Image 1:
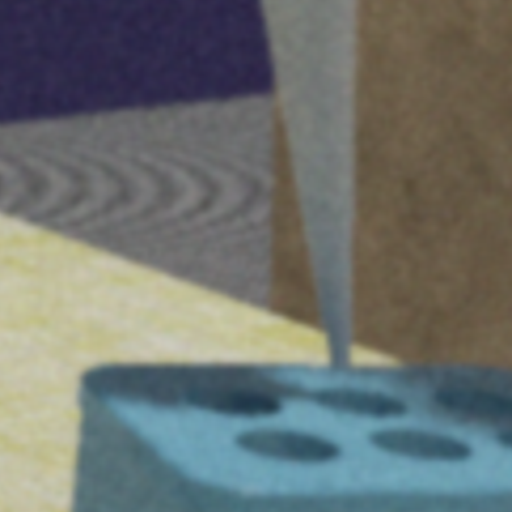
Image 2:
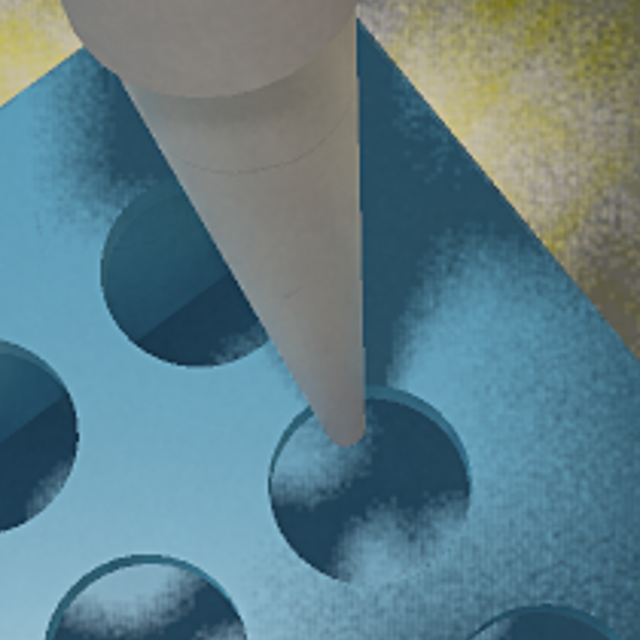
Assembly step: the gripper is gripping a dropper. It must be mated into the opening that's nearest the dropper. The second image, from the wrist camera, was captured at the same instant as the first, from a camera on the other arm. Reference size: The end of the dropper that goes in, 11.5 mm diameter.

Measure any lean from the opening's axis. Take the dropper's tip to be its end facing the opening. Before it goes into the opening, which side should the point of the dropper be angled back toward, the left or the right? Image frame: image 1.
It should be angled back toward the left.

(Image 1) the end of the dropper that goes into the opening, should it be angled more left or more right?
left

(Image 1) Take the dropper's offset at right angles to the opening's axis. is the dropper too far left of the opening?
yes

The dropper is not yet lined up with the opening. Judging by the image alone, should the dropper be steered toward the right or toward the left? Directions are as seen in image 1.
Toward the right

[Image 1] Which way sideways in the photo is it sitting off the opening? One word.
left

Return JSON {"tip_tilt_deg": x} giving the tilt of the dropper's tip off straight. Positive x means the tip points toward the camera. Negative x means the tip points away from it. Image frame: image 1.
{"tip_tilt_deg": -4}

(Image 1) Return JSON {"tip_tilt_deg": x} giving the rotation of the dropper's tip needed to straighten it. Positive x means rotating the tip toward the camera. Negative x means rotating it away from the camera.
{"tip_tilt_deg": 4}

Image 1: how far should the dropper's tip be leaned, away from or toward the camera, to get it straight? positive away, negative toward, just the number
-4°

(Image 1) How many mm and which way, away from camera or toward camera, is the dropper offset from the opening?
0.9 mm toward the camera.

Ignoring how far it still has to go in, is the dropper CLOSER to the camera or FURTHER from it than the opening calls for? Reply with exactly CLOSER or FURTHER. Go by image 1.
CLOSER

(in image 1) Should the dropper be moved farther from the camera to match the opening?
Yes
